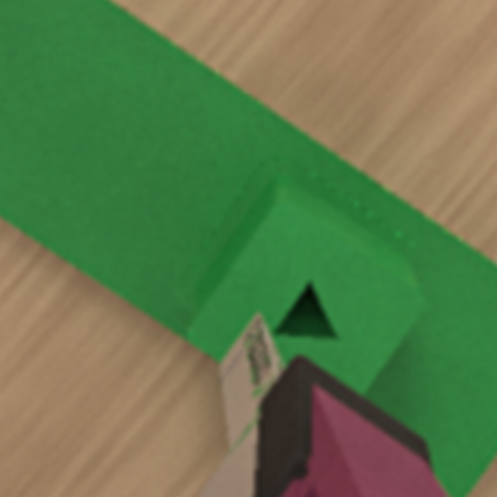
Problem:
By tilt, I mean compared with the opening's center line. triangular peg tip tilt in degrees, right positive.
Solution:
-2
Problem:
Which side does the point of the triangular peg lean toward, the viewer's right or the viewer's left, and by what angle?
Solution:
The viewer's left, 2°
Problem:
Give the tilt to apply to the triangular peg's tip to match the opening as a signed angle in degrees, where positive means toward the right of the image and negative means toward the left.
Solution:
+2°
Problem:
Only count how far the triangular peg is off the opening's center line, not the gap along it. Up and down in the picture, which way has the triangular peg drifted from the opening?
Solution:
Down
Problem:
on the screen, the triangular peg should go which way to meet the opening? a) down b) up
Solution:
b
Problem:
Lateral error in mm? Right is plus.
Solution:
-6 mm
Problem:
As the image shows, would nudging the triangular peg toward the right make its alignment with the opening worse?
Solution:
No
